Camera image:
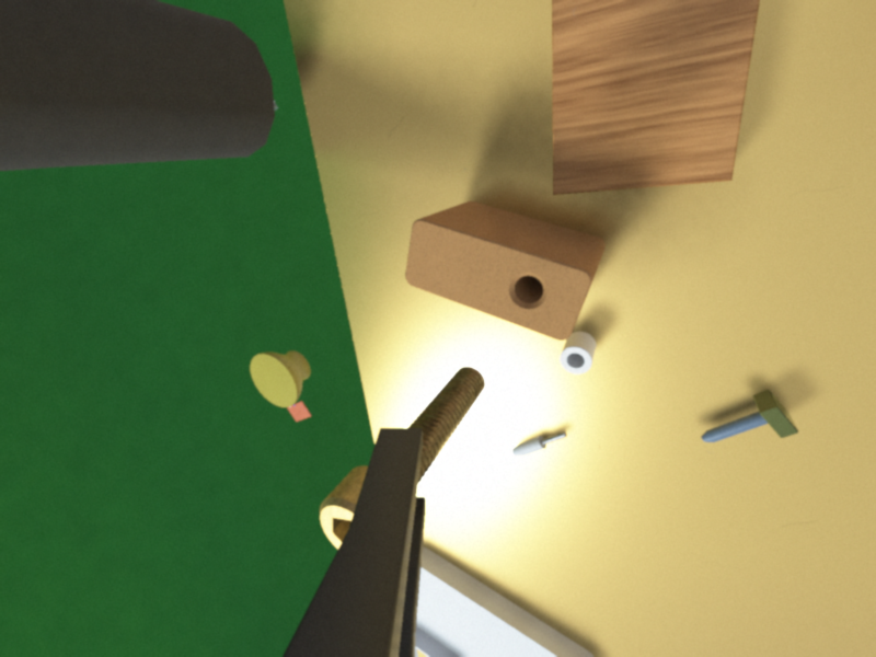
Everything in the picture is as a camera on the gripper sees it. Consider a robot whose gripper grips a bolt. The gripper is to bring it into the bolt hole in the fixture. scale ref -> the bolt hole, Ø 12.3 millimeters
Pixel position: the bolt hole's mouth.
(527, 291)
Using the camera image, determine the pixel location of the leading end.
(470, 380)
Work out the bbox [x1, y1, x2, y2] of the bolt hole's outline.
[513, 276, 542, 304]
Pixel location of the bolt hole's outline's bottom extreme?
(526, 304)
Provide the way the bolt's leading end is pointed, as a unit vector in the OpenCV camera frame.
[0.45, -0.38, 0.81]
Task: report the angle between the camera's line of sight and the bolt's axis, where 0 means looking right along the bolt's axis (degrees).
38.2
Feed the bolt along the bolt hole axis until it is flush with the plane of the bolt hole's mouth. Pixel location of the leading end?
(504, 332)
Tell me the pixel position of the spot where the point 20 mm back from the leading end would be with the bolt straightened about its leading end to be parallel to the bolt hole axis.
(447, 411)
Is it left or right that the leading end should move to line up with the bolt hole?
Right
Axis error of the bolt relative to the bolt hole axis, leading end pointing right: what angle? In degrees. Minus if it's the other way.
+1.2
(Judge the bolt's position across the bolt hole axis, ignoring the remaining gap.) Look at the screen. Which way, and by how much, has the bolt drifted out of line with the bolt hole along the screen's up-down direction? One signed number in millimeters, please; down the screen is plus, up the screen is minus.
+21.1 mm
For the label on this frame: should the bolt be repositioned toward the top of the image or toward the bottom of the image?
Top
